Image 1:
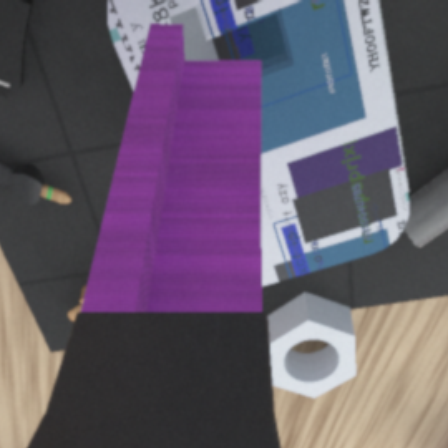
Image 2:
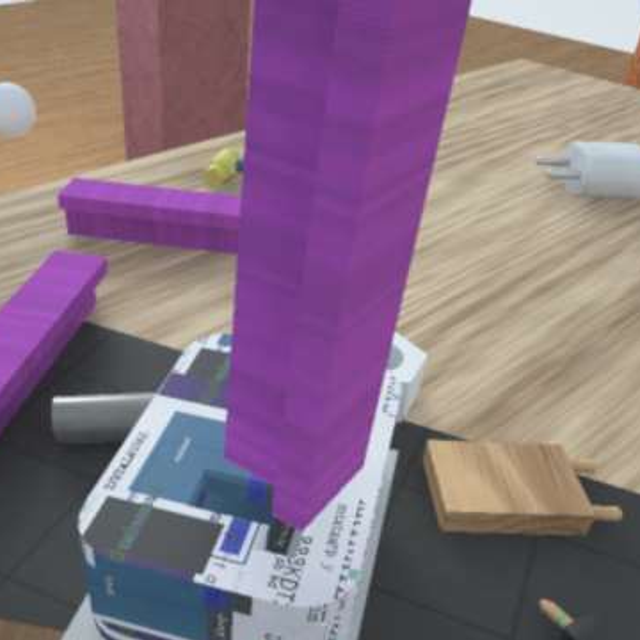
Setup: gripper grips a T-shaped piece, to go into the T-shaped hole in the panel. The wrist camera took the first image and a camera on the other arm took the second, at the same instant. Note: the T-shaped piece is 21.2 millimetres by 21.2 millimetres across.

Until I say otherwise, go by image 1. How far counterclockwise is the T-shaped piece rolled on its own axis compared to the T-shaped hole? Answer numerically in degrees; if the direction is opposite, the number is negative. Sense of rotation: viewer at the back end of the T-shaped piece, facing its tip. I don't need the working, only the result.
-19

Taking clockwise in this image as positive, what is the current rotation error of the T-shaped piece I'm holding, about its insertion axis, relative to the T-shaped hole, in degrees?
+19°

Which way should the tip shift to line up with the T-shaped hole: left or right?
Right

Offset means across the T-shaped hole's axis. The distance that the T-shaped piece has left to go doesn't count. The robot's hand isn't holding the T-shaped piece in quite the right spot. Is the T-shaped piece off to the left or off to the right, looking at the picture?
It's off to the left.

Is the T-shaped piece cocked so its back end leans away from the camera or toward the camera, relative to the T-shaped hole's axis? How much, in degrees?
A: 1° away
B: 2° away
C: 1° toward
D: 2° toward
B

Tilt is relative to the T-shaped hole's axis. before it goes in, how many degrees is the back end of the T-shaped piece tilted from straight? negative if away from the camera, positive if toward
-2°

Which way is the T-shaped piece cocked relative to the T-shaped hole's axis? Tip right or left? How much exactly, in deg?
1° right

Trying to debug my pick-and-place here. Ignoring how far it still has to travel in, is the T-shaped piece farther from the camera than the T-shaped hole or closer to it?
Farther

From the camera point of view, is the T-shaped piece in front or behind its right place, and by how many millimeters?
Behind, 2 mm
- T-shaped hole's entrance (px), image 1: (233, 57)
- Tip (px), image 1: (207, 84)
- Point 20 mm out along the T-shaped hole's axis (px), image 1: (232, 98)
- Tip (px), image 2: (284, 471)
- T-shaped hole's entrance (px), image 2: (254, 500)
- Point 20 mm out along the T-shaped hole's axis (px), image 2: (259, 419)
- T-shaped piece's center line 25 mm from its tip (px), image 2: (300, 355)
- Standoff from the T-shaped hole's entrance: 10 mm
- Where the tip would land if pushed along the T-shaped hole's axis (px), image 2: (280, 507)
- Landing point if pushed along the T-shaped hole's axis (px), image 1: (208, 65)
